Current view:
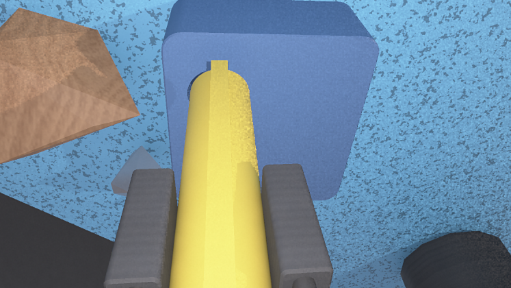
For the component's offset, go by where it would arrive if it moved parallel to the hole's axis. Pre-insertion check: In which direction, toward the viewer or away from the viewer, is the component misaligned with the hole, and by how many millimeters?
Toward the viewer, 10.5 mm
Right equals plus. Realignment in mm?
-1.1 mm
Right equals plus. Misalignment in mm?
1.1 mm
